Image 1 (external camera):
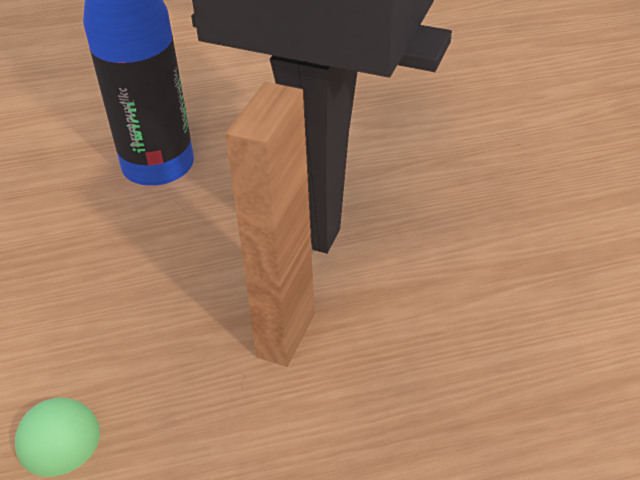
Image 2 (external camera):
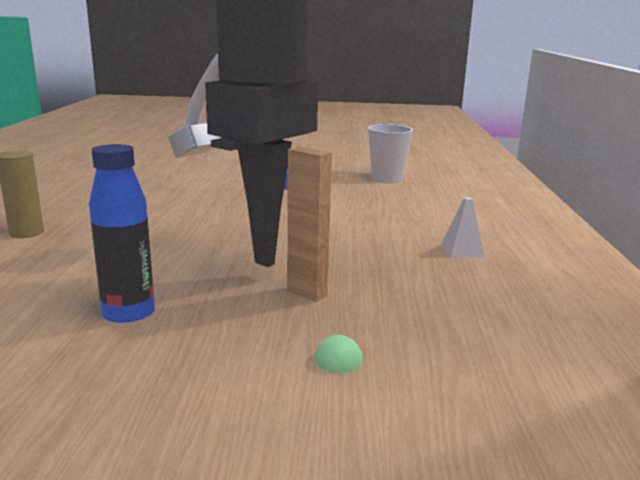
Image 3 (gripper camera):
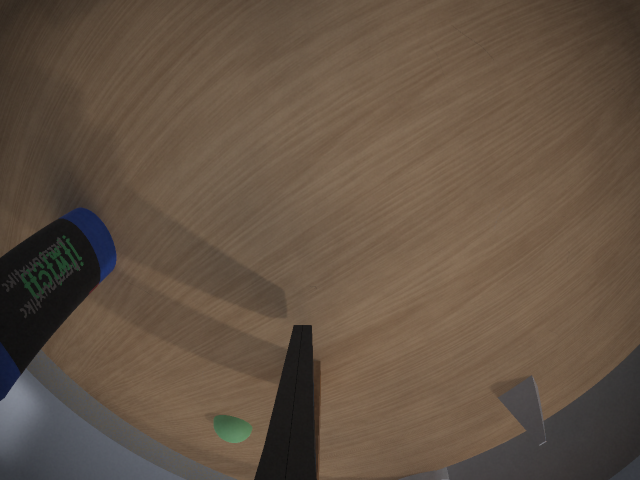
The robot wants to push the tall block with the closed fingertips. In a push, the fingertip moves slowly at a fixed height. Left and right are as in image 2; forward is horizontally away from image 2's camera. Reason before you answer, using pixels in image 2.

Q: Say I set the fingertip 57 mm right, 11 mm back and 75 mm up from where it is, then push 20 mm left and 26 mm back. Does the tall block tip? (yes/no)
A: Center of mass: [308, 225]
Path: [328, 192] to [304, 200]
The push is 88 mm up, and the edge of the base is 8 mm past the center of mass.
Tipping takes table friction over about 0.1, and most tables have more.
Answer: yes
